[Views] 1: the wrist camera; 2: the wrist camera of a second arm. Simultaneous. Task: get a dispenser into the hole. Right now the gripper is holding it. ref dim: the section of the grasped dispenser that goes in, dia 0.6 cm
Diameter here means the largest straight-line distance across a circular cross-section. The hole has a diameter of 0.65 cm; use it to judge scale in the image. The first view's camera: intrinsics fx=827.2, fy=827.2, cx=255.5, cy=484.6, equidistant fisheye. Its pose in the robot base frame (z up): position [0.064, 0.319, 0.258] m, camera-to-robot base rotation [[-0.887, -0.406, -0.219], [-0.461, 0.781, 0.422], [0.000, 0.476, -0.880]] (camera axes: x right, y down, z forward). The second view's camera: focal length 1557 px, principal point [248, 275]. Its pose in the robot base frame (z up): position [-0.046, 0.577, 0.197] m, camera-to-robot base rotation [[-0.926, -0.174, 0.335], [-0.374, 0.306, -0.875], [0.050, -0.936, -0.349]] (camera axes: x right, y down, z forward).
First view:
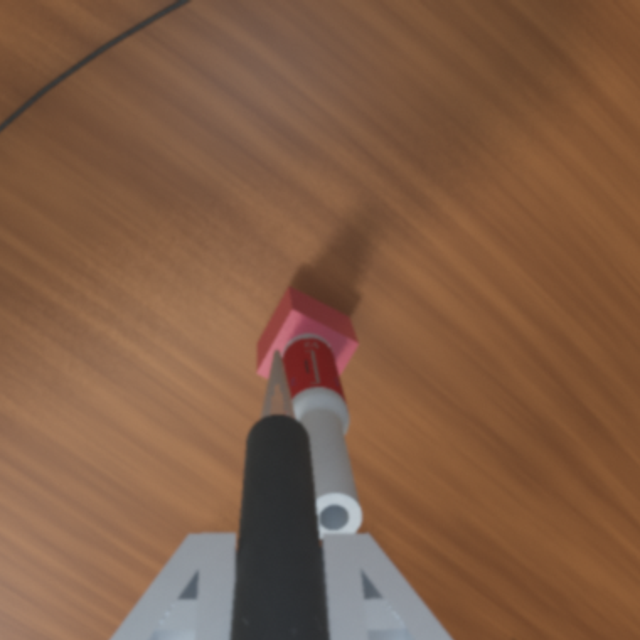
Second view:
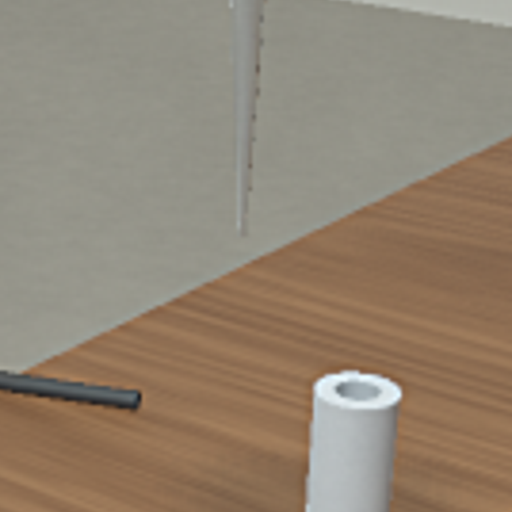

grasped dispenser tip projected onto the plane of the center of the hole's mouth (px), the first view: [275, 337]
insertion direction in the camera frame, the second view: [-0.05, 0.94, 0.35]

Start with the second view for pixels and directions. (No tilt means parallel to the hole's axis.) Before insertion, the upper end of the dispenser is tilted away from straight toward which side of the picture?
Left

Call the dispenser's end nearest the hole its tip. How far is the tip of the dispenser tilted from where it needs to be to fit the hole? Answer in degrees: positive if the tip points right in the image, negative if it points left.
+1.7°
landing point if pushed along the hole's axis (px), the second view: [239, 285]
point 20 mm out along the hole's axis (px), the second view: [368, 252]
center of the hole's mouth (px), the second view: [357, 390]
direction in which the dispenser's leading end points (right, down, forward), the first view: [0.02, -0.42, 0.91]
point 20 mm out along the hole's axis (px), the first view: [342, 571]

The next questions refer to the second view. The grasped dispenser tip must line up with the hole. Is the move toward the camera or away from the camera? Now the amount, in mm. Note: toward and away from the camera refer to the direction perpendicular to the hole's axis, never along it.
toward, 37.2 mm

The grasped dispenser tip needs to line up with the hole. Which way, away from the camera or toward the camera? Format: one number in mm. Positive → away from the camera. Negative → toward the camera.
-37.2
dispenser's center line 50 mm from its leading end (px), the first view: [278, 460]

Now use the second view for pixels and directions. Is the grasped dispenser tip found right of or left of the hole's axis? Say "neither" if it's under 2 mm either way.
left

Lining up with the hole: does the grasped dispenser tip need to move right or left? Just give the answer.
right
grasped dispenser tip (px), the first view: [276, 352]
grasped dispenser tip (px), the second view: [241, 235]
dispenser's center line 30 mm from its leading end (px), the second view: [246, 44]

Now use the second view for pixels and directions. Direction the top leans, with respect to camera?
Away from the camera.
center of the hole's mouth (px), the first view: [334, 517]
